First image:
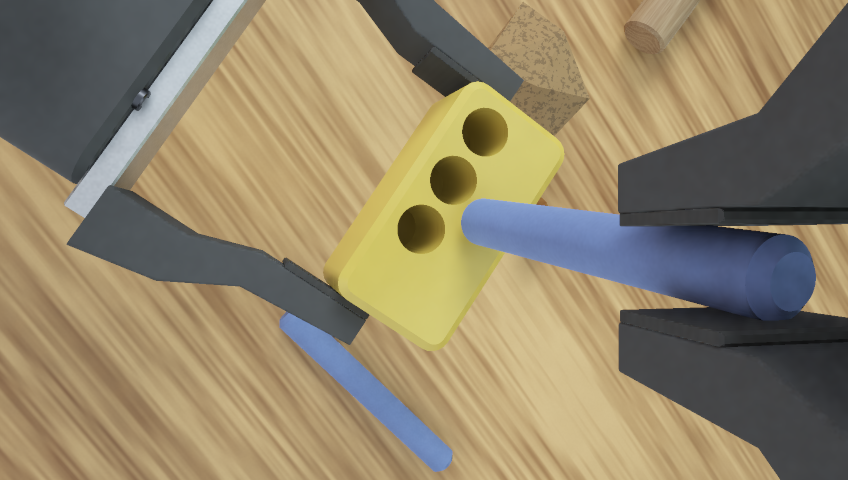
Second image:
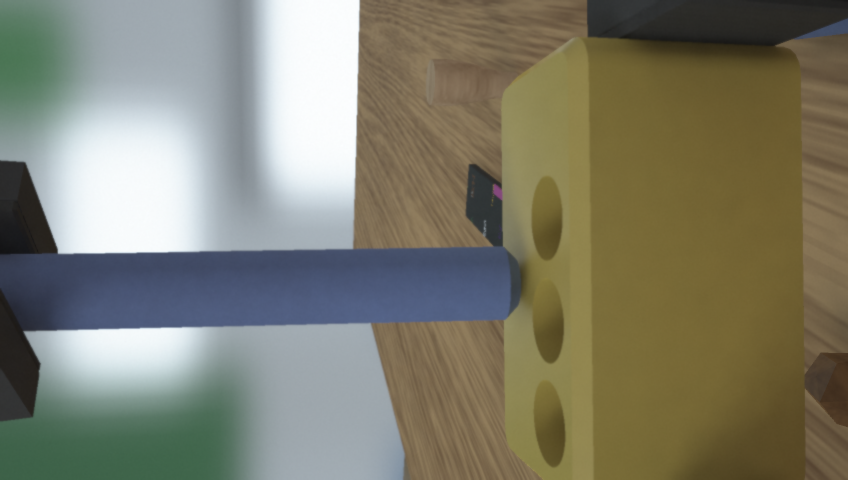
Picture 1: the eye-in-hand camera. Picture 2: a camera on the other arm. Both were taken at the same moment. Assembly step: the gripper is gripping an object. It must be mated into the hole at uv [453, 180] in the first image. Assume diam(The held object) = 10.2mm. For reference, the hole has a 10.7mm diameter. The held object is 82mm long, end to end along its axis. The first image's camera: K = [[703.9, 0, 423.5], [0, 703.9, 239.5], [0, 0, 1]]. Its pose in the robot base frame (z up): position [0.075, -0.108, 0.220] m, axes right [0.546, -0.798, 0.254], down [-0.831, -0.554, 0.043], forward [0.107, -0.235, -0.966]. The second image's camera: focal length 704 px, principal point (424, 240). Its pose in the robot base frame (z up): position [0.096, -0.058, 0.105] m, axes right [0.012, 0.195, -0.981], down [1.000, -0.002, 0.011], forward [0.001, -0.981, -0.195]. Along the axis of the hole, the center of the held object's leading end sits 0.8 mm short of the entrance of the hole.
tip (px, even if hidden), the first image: (479, 221)
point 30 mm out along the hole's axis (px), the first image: (503, 173)
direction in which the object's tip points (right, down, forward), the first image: [-0.35, -0.11, 0.93]
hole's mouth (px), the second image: (547, 320)
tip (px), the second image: (515, 282)
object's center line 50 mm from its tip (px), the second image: (147, 290)
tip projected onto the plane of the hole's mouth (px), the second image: (521, 282)
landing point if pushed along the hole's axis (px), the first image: (478, 221)
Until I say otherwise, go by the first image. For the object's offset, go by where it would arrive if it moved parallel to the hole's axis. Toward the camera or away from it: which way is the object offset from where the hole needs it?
Away
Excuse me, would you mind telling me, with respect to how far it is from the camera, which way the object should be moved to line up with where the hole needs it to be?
Nearer the camera
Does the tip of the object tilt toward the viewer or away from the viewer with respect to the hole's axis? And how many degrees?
toward, 6°
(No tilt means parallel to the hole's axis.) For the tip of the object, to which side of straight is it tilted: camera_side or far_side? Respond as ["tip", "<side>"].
["tip", "camera_side"]
